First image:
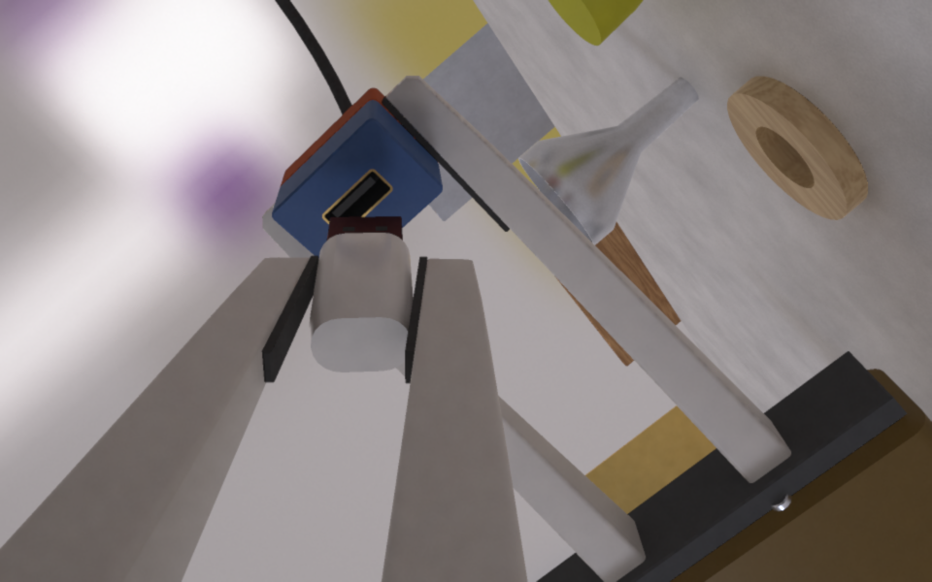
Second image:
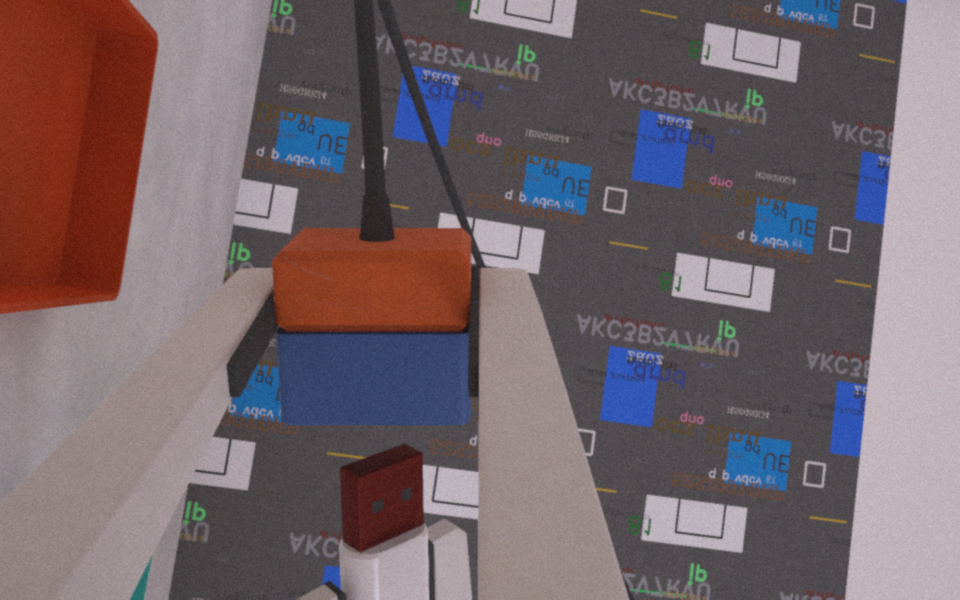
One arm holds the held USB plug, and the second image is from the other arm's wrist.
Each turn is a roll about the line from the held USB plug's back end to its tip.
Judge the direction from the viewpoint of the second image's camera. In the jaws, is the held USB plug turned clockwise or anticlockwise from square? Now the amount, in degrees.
0 deg
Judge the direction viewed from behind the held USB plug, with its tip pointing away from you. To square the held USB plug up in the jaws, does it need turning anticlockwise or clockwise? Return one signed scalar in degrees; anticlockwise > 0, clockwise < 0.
0
